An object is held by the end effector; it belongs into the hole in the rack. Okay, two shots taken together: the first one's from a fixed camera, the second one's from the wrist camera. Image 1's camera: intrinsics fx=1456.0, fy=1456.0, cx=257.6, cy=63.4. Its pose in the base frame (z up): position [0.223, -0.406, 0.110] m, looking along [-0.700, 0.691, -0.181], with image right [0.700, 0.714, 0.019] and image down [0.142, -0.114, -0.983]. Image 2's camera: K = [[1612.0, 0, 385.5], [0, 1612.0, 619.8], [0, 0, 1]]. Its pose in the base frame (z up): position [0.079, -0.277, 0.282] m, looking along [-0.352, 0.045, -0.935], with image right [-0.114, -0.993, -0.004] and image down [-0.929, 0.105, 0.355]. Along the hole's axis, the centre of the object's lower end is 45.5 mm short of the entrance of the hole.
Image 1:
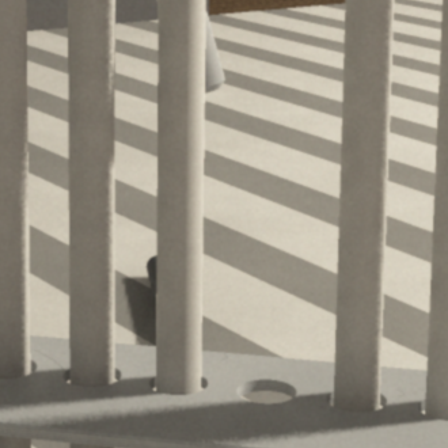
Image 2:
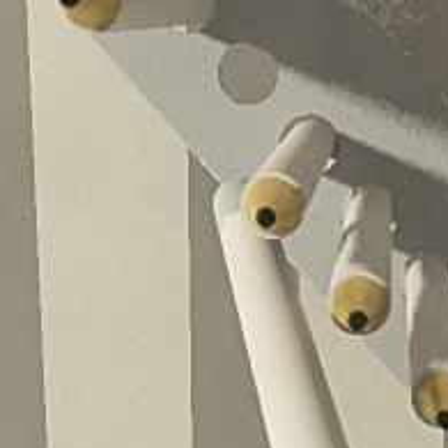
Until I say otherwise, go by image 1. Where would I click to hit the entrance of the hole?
(266, 391)
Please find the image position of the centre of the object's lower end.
(204, 91)
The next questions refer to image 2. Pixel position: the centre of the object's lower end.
(239, 201)
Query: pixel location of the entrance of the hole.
(248, 74)
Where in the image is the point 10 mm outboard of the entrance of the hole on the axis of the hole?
(242, 76)
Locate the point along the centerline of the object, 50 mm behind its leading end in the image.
(284, 360)
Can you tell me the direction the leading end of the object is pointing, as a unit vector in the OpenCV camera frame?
[-0.17, -0.55, 0.82]
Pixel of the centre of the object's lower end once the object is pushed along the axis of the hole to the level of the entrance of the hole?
(265, 169)
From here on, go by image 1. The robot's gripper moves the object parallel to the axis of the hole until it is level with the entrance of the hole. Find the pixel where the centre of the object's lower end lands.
(201, 365)
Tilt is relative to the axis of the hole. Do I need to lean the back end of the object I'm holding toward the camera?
Yes.
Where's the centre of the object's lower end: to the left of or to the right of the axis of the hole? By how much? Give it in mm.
Left, 10.5 mm
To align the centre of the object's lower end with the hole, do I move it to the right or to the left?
Right
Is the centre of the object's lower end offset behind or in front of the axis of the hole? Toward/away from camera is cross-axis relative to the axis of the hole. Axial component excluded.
Behind
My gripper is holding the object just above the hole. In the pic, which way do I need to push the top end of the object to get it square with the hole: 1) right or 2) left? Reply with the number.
1
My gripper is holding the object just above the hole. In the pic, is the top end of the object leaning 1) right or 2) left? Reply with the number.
2
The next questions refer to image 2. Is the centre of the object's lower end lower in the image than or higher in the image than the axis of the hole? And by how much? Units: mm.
Lower, 14.2 mm
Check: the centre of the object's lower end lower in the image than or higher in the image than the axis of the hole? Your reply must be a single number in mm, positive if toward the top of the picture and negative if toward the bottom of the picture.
-14.2
